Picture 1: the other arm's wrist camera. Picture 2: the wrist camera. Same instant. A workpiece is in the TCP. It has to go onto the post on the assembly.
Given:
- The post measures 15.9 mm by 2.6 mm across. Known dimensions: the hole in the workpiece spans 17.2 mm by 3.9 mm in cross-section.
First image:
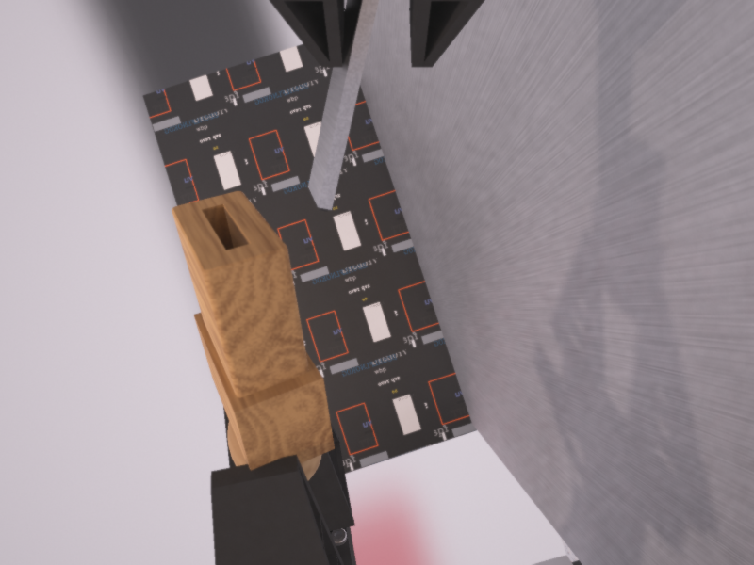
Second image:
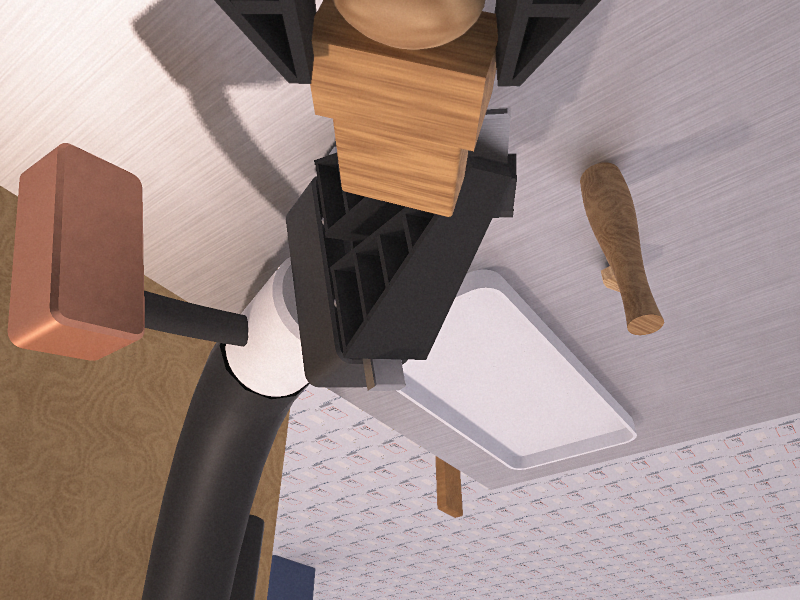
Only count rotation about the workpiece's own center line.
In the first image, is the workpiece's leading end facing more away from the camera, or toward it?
toward
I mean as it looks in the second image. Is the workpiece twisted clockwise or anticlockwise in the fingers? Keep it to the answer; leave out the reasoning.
clockwise
